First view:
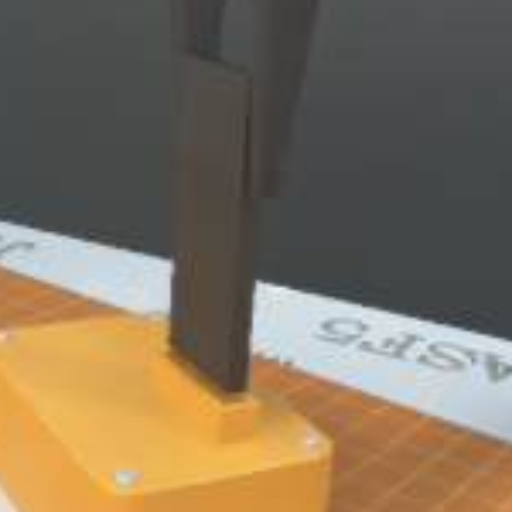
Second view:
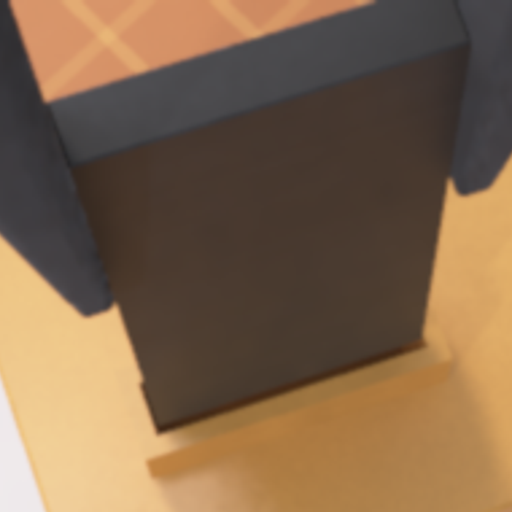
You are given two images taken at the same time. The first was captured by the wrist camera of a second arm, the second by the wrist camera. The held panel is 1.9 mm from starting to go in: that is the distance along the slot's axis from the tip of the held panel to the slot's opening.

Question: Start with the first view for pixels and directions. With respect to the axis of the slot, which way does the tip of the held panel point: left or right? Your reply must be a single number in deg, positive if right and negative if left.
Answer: 0.0
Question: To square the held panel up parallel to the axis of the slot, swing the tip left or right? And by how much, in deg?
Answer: 0.0 degrees
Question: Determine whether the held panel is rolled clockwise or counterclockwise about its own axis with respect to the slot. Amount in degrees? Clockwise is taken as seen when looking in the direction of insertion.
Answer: 0.0 degrees
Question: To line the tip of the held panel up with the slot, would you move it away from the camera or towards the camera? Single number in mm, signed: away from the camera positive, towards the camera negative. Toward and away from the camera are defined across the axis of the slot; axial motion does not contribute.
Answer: 0.0
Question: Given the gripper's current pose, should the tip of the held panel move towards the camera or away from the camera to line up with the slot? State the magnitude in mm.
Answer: 0.0 mm
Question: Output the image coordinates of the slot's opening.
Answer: [204, 376]
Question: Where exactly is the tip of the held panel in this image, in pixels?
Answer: [205, 368]
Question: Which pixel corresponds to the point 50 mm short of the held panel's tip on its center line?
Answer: [220, 139]
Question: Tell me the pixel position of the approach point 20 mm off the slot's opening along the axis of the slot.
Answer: [210, 289]
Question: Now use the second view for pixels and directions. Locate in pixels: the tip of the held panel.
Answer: [283, 360]
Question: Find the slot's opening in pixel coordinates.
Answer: [284, 364]
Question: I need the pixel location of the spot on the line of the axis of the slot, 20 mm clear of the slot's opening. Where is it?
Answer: [279, 301]
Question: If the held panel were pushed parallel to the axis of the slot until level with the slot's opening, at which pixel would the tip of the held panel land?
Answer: [283, 365]
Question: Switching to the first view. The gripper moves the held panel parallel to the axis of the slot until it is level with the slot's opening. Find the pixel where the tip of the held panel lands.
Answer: [205, 376]
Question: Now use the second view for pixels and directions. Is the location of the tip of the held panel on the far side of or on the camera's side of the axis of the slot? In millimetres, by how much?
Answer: Camera's side, 0.1 mm
